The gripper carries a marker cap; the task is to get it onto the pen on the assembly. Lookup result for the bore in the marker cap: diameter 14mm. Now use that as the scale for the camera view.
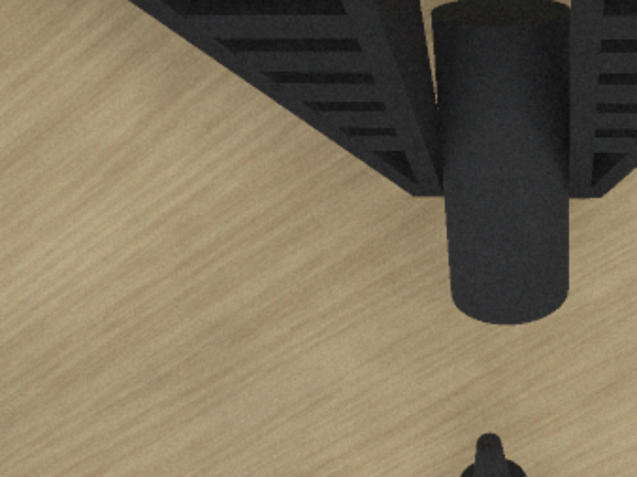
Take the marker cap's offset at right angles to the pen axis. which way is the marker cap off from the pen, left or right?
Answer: right
